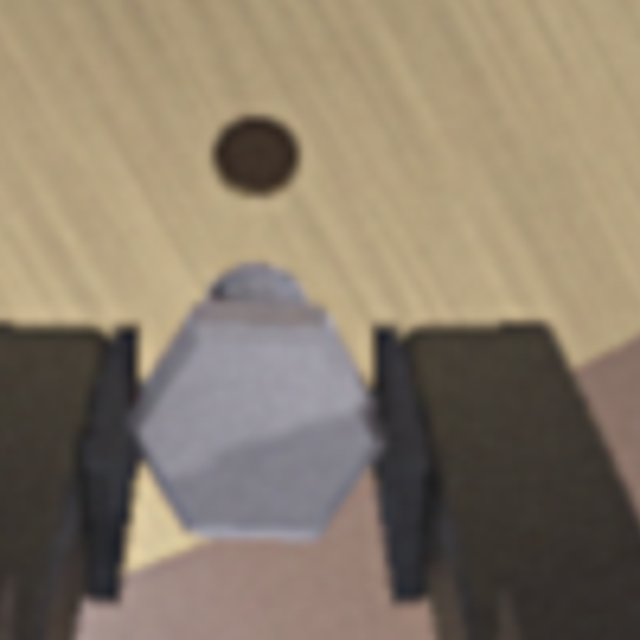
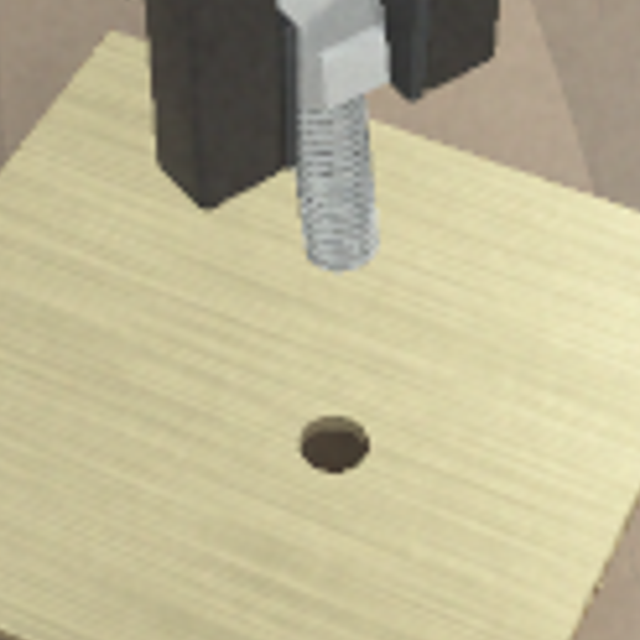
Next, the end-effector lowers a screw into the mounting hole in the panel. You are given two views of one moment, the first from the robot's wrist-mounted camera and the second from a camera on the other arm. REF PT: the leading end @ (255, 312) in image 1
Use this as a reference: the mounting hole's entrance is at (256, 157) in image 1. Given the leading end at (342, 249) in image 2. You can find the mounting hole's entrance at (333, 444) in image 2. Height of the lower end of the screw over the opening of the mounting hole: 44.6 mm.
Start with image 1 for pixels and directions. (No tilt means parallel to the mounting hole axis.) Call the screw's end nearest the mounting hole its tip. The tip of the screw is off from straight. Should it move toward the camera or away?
toward
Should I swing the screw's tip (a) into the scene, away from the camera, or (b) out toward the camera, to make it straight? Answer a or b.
b
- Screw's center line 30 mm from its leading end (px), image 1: (255, 408)
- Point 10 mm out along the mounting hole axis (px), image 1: (256, 183)
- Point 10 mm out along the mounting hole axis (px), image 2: (334, 403)
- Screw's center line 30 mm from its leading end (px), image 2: (321, 62)
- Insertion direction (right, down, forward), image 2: [0.01, 0.59, 0.81]
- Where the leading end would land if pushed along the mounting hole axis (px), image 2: (337, 448)
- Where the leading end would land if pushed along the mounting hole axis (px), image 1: (255, 165)
